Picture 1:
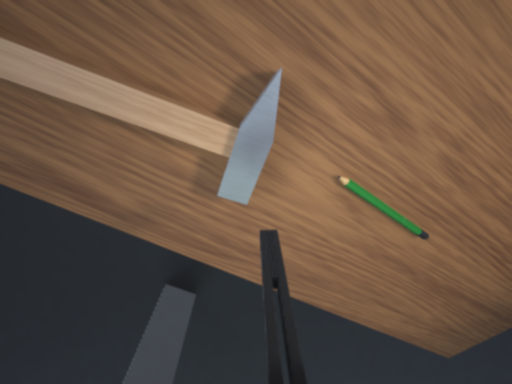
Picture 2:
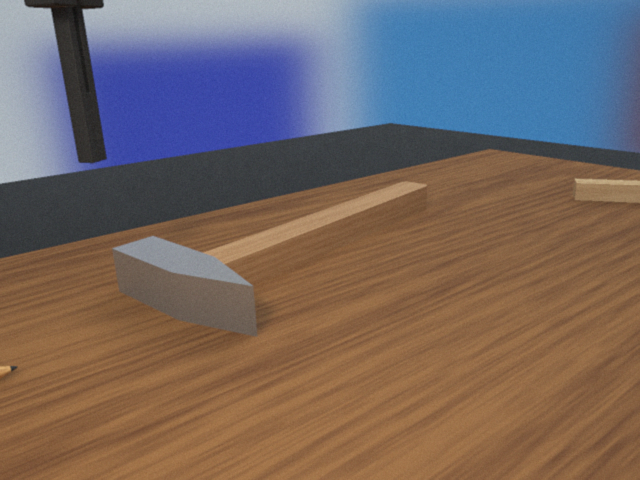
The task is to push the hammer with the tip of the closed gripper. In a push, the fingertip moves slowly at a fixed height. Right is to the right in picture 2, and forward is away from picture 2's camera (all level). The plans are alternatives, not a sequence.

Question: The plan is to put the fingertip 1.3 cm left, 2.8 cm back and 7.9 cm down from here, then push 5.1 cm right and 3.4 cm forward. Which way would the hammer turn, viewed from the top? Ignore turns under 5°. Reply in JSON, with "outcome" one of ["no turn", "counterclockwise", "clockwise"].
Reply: {"outcome": "no turn"}

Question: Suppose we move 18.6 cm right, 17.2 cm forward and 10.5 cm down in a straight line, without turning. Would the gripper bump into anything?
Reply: Yes.
